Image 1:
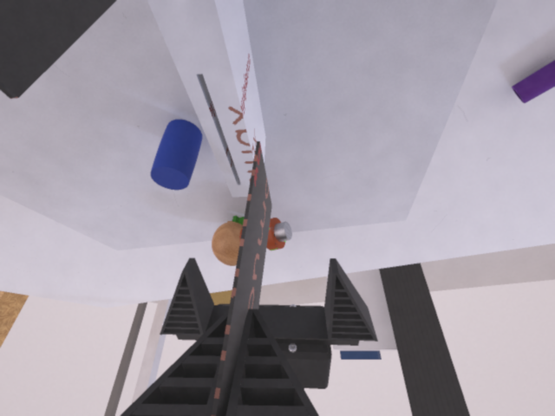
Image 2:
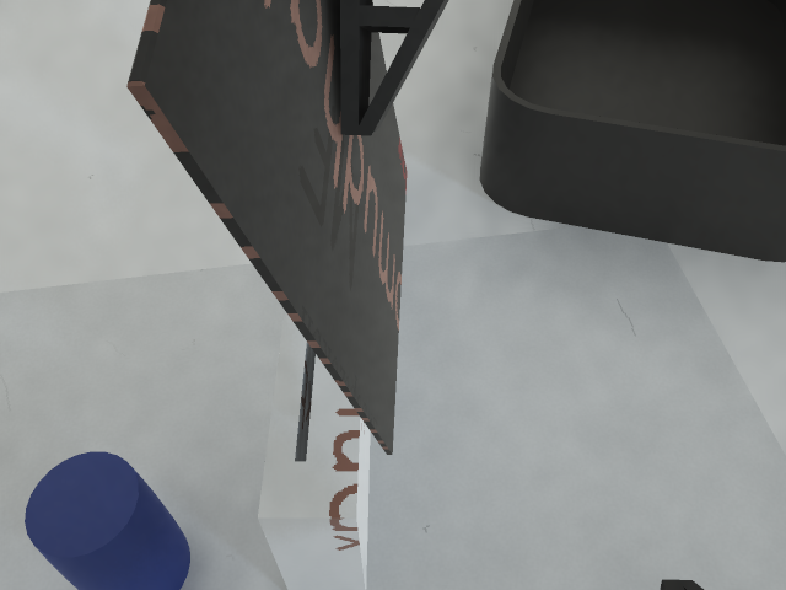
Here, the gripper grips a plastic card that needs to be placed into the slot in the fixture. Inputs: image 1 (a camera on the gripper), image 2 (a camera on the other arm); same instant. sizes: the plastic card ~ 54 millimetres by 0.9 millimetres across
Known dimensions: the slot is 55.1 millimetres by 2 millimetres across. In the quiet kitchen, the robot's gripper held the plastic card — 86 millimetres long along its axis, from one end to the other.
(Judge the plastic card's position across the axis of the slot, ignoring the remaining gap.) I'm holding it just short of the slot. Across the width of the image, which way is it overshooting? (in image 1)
To the right.
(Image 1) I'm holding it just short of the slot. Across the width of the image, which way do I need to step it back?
To the left.
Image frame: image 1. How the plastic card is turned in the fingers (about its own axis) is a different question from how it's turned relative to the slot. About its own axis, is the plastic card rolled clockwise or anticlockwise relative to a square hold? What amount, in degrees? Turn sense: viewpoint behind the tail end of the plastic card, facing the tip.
anticlockwise, 1 deg
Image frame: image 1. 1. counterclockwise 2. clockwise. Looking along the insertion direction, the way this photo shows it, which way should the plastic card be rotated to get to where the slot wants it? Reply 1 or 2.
1
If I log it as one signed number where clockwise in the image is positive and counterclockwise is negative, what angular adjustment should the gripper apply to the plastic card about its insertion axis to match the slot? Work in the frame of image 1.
-4°
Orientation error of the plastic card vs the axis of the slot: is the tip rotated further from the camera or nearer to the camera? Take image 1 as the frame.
nearer
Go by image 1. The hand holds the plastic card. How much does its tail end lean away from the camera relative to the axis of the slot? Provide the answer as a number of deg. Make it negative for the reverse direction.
16
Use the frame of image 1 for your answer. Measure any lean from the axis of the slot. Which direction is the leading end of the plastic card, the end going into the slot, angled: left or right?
right
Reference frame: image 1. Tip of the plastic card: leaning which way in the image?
Right
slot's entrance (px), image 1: (224, 143)
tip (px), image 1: (266, 182)
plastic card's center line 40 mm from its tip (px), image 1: (250, 293)
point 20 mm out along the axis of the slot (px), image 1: (217, 181)
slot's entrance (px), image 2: (312, 333)
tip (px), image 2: (398, 300)
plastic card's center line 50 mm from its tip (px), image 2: (340, 117)
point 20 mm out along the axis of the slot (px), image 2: (301, 267)
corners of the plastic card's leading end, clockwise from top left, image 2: (402, 178), (406, 178), (393, 446), (387, 446)
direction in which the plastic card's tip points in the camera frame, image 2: [0.13, 0.42, 0.90]
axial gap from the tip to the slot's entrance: 17.0 mm
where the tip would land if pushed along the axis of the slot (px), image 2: (397, 354)
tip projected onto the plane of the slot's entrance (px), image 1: (268, 149)
